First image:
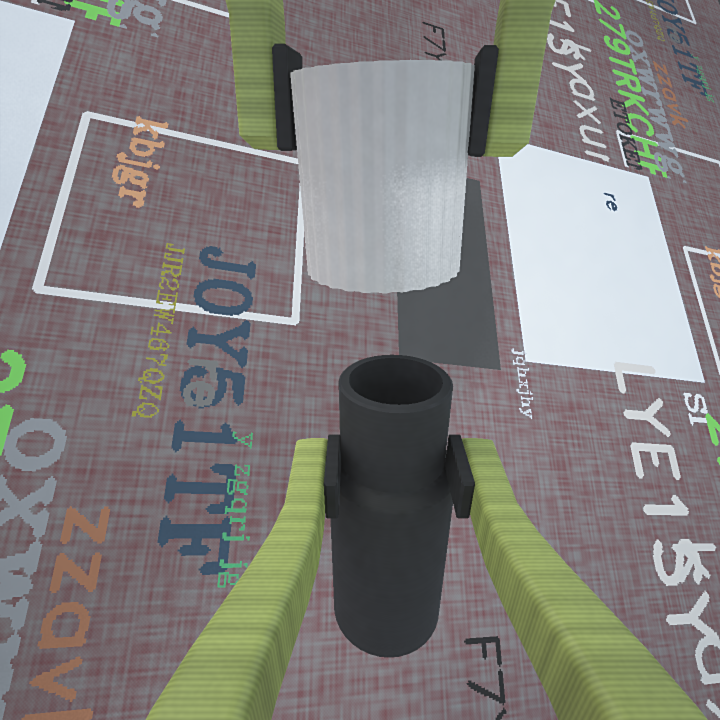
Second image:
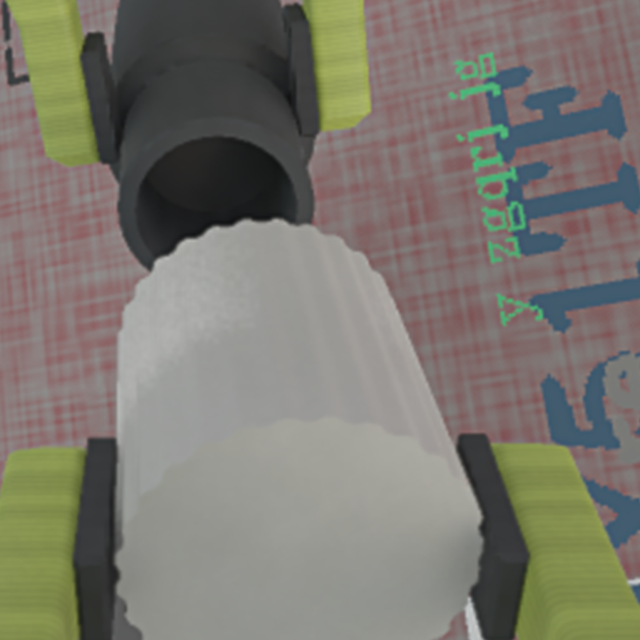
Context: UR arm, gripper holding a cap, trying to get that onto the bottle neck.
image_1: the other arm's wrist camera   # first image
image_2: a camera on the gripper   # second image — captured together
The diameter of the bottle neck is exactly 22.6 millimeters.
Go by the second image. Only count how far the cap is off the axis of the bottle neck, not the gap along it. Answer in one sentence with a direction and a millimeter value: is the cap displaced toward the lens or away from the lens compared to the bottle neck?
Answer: It is displaced 4.6 mm away from the lens.
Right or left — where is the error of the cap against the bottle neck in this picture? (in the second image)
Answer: Right
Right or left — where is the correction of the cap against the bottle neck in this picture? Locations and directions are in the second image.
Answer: Left
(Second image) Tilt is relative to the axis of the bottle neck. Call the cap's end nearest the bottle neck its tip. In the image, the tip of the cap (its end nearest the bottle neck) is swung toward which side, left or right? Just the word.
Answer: left
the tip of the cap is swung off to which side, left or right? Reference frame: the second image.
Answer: left
